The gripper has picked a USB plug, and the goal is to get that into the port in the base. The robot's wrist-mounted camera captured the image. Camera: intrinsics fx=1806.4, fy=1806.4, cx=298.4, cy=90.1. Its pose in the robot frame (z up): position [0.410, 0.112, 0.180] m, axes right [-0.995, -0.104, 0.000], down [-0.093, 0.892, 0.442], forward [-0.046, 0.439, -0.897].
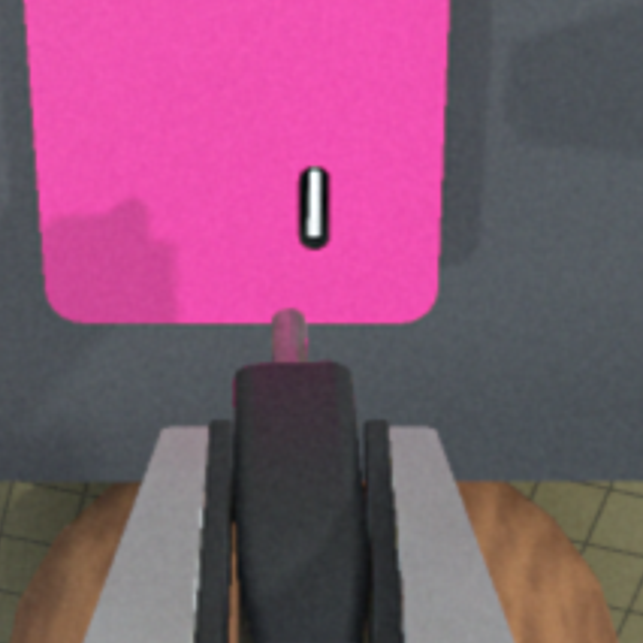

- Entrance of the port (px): (314, 208)
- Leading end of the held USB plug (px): (288, 350)
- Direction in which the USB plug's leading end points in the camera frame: [-0.04, -0.54, 0.84]
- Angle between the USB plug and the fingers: 7°
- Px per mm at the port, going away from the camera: 9.7
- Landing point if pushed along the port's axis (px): (290, 151)
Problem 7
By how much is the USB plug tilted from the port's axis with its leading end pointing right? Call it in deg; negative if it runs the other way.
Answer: -2
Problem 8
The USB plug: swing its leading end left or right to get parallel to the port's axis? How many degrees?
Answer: Right, 2°
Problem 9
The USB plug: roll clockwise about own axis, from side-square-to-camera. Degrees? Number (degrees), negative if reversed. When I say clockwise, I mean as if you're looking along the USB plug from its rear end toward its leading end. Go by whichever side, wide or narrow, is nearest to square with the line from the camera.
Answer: 2
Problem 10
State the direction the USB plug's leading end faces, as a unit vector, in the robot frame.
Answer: [0.05, -0.10, -0.99]
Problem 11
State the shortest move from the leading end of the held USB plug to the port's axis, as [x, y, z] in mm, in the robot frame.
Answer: [-2.7, 5.5, 0.0]
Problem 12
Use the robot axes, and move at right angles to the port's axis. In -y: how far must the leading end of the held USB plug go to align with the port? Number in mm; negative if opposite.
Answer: -5.5
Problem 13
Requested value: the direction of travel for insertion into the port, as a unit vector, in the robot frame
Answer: [0.00, 0.00, -1.00]
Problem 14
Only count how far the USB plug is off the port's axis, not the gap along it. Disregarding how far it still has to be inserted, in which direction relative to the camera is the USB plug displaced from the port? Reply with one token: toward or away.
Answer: toward
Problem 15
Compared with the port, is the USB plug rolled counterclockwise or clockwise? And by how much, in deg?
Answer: 0°
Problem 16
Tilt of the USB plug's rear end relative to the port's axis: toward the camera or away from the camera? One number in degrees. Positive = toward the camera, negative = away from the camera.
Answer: -6
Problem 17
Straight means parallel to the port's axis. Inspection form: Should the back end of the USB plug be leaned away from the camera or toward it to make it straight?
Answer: The back end should be leaned 6° toward the camera.
